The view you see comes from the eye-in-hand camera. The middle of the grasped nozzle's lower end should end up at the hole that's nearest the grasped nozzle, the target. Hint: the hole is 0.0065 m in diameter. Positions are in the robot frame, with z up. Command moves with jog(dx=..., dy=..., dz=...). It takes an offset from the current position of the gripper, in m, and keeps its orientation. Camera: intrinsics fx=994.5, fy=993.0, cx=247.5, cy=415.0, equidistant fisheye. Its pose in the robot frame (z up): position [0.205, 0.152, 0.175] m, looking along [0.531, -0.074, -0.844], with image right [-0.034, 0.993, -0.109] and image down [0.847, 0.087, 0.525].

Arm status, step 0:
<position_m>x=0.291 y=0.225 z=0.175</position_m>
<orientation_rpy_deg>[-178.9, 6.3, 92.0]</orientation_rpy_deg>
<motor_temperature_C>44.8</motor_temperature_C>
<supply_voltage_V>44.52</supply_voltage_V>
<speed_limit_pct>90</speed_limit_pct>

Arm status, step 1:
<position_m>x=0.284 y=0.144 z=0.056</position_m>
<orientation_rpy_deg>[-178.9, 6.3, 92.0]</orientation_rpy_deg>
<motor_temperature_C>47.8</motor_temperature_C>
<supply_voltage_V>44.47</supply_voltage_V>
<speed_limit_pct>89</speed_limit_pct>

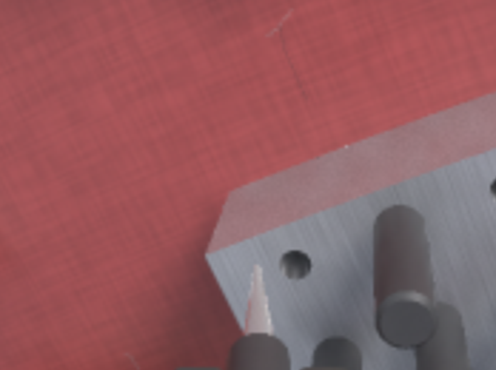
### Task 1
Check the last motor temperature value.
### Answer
47.8 C

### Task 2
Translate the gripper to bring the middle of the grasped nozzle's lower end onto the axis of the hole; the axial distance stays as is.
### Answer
jog(dx=0.001, dy=0.007, dz=0.000)

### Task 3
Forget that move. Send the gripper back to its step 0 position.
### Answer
jog(dx=0.007, dy=0.081, dz=0.119)

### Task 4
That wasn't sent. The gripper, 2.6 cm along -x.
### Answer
jog(dx=-0.026, dy=0.000, dz=0.000)
